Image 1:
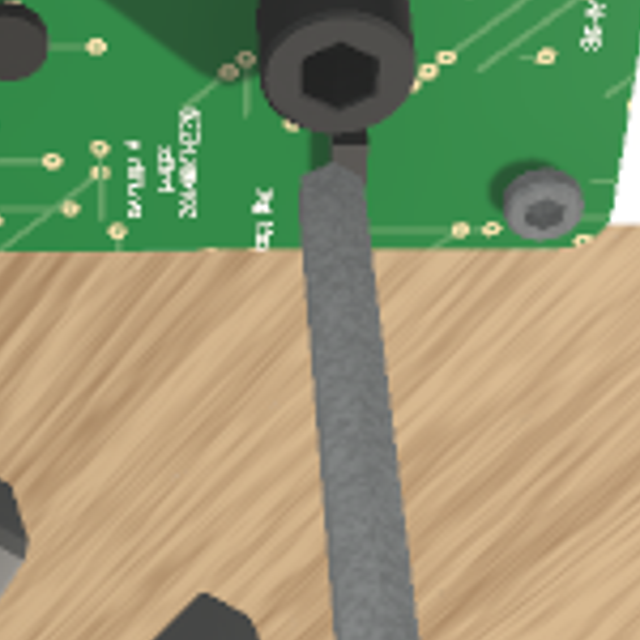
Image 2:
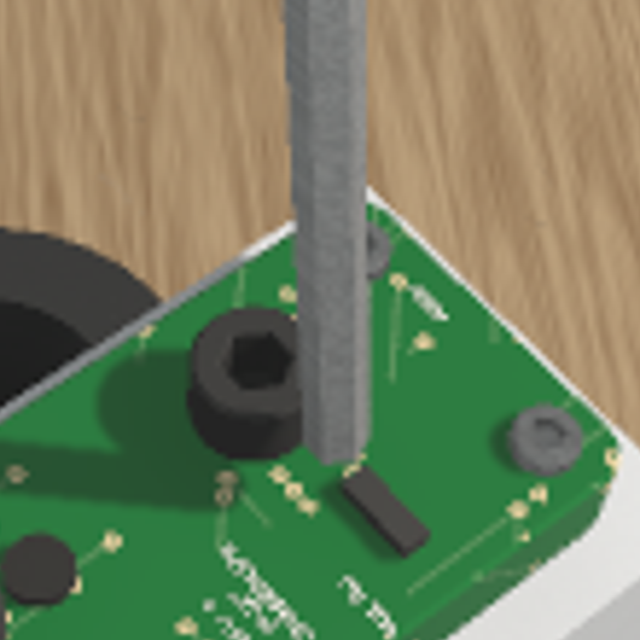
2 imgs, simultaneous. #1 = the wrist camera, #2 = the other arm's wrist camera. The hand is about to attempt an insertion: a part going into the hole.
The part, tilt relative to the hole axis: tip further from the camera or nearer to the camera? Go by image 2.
nearer
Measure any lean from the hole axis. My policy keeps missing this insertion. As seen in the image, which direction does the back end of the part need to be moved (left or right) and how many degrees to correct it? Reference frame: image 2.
Right, 6 degrees
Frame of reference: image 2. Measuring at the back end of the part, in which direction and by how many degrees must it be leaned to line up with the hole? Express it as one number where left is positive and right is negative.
-6°
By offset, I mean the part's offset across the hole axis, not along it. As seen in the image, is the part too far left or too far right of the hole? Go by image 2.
Too far right
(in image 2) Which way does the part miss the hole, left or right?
right
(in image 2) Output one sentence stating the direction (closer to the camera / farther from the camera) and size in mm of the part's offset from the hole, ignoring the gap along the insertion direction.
The part is 6.8 mm closer to the camera.
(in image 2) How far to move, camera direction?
6.8 mm away from the camera.
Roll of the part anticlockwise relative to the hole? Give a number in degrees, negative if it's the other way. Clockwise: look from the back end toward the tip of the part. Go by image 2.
-3
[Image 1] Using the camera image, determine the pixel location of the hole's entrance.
(338, 77)
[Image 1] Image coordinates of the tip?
(330, 189)
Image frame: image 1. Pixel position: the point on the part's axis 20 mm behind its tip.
(348, 363)
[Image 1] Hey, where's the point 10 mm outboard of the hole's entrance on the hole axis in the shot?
(346, 176)
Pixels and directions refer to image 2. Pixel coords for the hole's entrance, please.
(256, 359)
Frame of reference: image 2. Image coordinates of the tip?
(336, 442)
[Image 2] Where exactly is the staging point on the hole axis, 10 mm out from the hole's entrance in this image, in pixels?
(263, 287)
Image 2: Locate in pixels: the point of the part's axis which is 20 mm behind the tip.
(331, 267)
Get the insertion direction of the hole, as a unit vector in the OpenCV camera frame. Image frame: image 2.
[-0.04, 0.51, 0.86]
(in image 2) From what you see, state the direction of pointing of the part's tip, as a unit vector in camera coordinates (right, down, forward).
[0.06, 0.61, 0.79]
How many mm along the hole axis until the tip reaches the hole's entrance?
0.5 mm
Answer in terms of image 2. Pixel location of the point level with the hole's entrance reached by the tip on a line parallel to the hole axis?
(335, 445)
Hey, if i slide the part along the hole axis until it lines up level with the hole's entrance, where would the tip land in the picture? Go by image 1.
(329, 185)
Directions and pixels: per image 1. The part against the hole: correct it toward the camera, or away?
toward the camera
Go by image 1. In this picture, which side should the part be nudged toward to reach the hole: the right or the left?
It should be nudged toward the right.
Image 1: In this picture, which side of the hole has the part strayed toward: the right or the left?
It has strayed toward the left.
